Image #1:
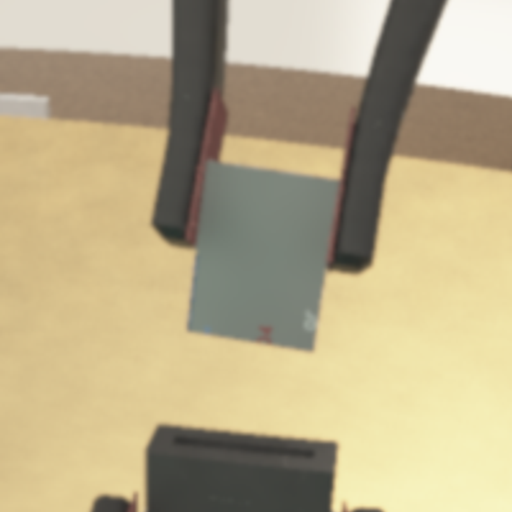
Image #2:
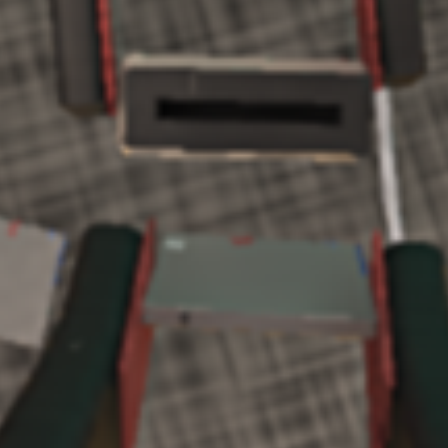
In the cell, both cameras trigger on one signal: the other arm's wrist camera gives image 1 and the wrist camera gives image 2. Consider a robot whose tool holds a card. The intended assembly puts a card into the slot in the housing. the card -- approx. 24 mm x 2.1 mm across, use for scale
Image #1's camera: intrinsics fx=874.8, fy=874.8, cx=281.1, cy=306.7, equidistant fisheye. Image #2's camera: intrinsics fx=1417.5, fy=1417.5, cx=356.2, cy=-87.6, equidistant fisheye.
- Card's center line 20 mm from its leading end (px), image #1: x=264, y=235
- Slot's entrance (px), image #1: x=243, y=447

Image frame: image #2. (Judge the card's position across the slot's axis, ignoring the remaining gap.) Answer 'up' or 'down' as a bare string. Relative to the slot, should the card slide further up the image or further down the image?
up

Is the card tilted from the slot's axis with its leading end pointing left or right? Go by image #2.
Right
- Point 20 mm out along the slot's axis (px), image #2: x=256, y=119
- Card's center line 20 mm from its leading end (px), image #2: x=260, y=291
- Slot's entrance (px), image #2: x=248, y=112
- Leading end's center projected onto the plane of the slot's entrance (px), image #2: x=257, y=232
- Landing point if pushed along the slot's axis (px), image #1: x=247, y=406
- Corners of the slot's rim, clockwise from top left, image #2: x=155, y=97, x=342, y=103, x=341, y=125, x=154, y=120
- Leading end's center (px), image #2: x=263, y=246
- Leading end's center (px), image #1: x=250, y=341

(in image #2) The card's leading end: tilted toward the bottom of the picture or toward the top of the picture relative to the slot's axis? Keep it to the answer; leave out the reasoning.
Up
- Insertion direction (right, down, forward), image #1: [-0.06, 0.94, 0.33]
